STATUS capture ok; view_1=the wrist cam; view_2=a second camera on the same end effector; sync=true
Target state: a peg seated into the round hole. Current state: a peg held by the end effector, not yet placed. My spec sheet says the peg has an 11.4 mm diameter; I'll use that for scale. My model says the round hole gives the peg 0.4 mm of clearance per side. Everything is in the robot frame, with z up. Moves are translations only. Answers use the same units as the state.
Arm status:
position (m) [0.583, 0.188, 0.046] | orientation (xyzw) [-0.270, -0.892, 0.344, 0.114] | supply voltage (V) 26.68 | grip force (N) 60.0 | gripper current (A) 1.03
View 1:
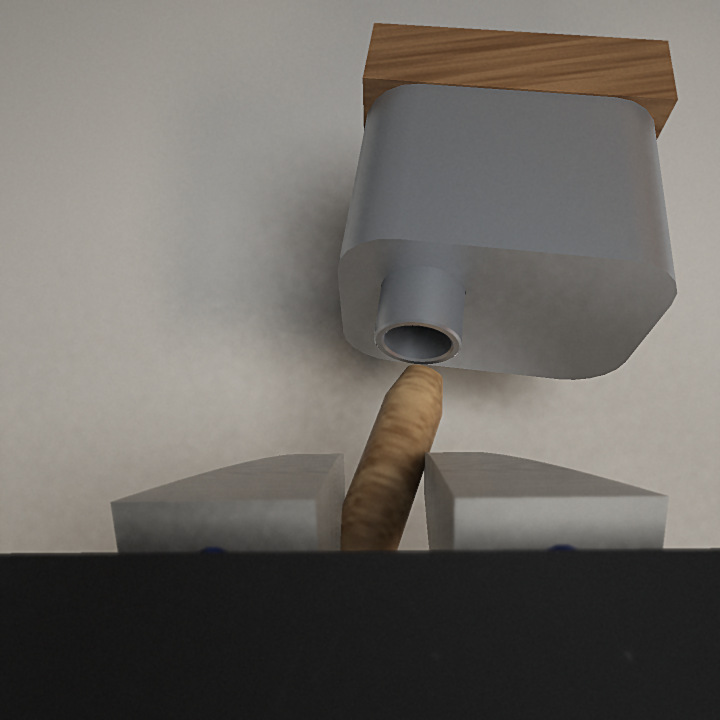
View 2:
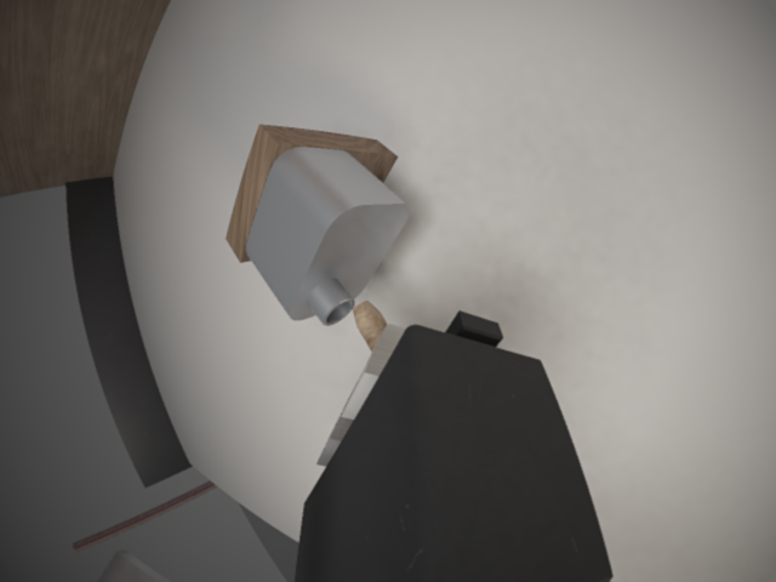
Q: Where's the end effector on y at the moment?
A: 0.188 m
